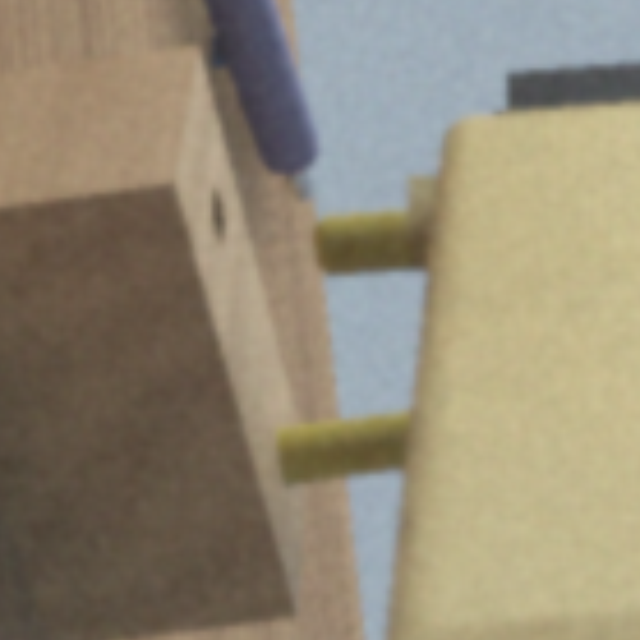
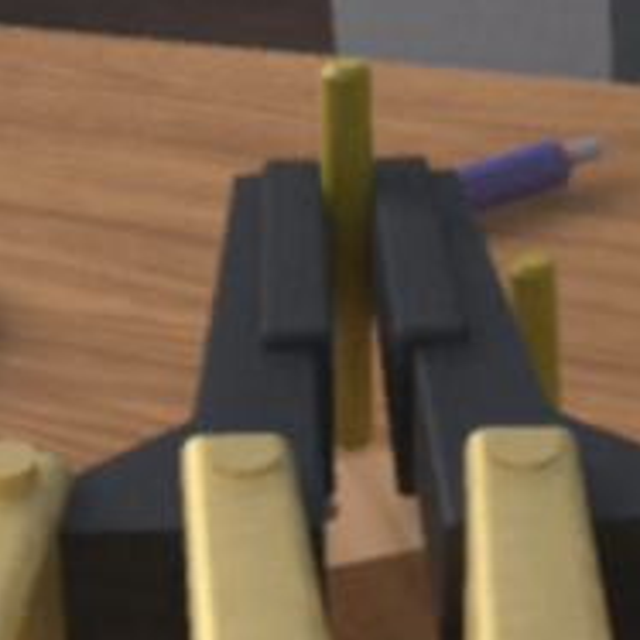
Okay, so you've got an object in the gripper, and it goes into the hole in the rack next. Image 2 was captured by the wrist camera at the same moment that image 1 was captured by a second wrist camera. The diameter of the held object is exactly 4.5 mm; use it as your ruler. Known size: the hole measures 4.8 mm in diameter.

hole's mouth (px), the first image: (218, 218)
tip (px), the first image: (316, 246)
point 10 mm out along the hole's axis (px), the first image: (356, 199)
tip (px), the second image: (350, 444)
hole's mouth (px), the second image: (316, 511)
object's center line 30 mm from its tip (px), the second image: (347, 151)
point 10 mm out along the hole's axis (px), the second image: (307, 421)
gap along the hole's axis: 0.63 cm
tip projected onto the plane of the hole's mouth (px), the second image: (355, 500)
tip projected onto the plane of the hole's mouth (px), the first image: (231, 258)

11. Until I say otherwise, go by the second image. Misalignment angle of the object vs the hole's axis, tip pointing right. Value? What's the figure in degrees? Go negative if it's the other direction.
-4

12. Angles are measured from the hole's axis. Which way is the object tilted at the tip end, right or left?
Left

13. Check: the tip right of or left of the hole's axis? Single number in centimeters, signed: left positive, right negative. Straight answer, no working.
-0.39

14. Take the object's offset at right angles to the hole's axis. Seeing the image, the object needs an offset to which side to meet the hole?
The left

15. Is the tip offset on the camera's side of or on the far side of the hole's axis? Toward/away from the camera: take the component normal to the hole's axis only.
far side
